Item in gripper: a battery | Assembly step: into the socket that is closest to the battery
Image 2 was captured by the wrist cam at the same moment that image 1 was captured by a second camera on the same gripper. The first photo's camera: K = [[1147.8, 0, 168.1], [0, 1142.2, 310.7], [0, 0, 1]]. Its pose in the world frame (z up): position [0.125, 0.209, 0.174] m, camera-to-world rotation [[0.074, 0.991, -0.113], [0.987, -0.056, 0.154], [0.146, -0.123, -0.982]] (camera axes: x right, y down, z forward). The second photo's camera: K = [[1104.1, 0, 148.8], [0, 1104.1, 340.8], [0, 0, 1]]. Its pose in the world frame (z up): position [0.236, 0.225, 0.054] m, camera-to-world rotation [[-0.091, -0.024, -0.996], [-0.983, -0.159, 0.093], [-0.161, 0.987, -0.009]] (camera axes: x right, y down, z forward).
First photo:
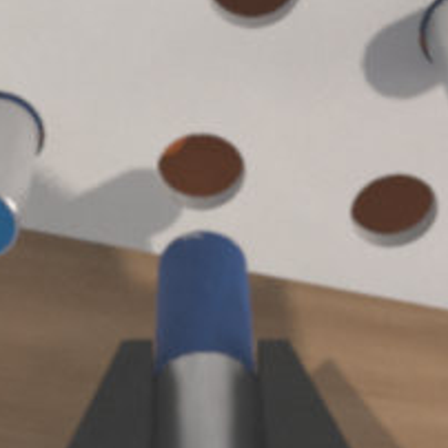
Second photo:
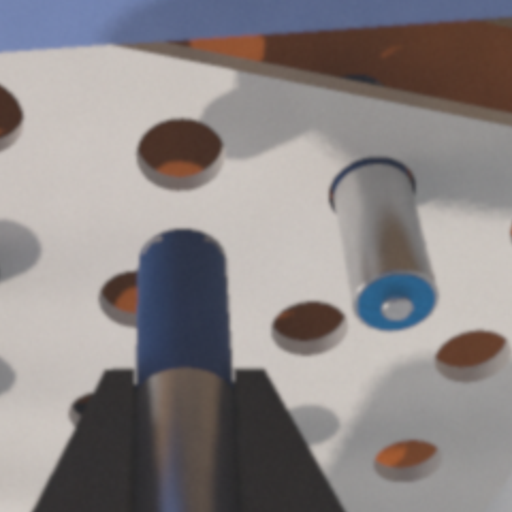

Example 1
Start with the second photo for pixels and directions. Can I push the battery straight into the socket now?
Yes. It's lined up and straight, so guide it straight in.
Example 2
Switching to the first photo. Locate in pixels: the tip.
[202, 265]
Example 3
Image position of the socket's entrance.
[200, 172]
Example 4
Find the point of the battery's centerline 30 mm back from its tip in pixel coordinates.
[206, 442]
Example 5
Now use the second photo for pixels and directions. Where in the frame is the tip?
[182, 260]
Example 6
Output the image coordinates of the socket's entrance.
[180, 155]
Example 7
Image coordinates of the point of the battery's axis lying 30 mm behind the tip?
[185, 457]
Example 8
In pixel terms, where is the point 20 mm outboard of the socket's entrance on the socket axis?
[182, 254]
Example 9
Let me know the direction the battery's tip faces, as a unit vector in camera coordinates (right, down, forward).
[0.01, -0.71, 0.71]
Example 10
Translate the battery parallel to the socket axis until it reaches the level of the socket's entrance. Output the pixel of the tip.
[180, 154]
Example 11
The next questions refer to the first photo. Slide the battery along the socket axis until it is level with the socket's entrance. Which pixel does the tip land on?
[200, 174]
